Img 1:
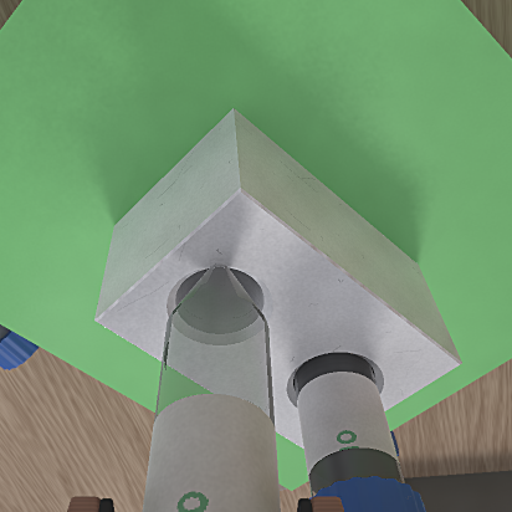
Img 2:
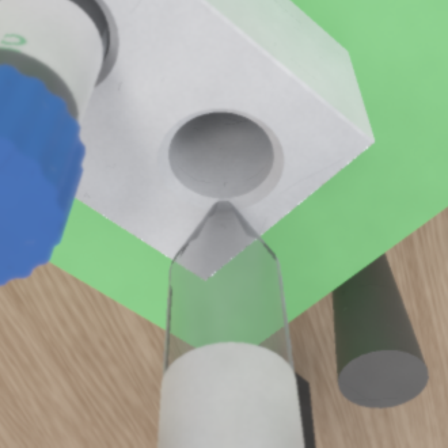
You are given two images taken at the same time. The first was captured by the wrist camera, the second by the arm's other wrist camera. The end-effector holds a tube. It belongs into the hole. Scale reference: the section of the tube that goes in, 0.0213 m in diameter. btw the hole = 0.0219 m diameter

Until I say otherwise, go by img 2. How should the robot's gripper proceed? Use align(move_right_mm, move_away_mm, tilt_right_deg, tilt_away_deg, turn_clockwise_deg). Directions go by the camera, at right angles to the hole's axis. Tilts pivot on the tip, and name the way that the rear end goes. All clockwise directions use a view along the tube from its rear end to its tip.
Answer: align(-0.8, -11.7, -2, 0, 0)
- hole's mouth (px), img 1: [219, 307]
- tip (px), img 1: [219, 272]
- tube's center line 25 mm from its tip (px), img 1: [216, 353]
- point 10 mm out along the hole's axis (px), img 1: [220, 337]
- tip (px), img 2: [223, 210]
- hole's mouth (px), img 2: [220, 162]
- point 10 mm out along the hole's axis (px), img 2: [219, 192]
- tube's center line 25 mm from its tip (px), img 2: [225, 298]
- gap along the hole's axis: 1.0 mm
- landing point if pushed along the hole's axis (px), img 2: [223, 207]
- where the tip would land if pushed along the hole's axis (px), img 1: [219, 270]
